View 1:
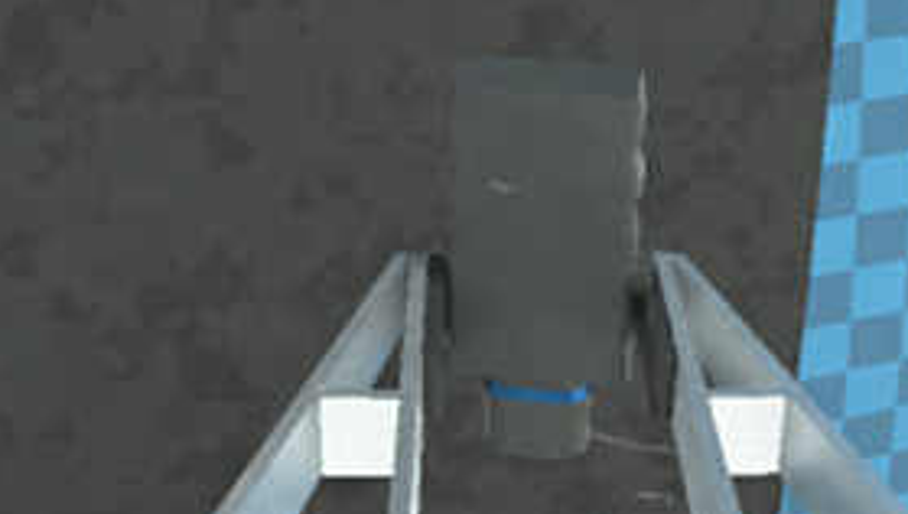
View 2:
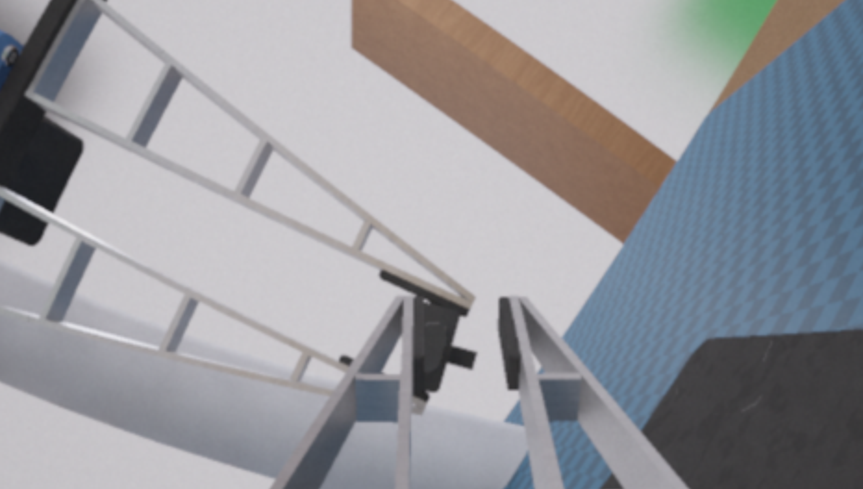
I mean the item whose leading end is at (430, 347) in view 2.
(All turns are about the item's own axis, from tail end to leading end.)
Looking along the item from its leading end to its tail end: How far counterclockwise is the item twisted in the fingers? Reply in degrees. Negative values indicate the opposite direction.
9

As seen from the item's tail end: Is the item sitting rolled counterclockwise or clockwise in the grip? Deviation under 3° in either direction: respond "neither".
Clockwise

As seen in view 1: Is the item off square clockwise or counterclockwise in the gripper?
Clockwise

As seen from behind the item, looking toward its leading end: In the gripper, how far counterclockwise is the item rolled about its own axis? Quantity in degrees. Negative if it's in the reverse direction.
-9
